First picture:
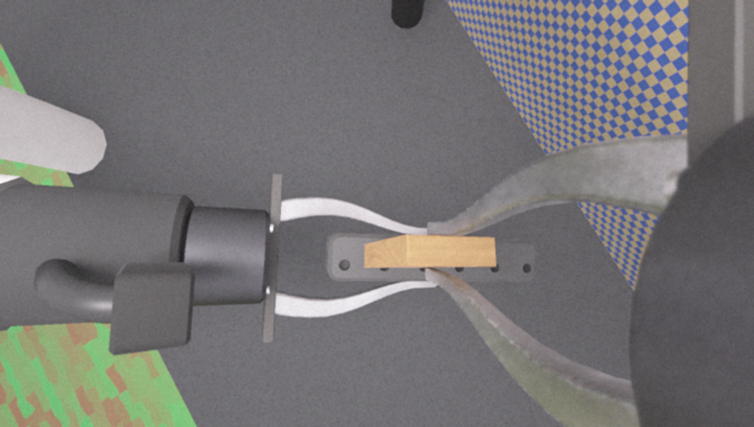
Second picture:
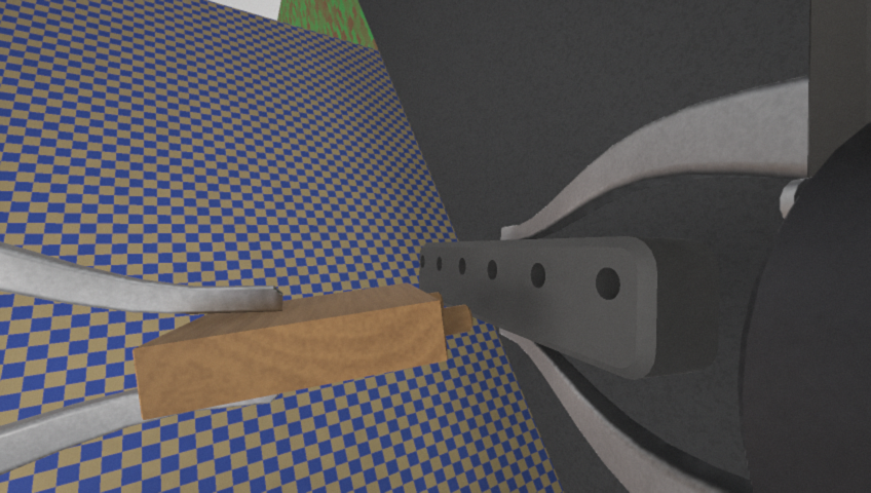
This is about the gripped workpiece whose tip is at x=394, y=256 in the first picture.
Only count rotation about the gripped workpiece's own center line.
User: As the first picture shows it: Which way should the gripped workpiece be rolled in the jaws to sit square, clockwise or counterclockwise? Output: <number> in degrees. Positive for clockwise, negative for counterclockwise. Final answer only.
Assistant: 0
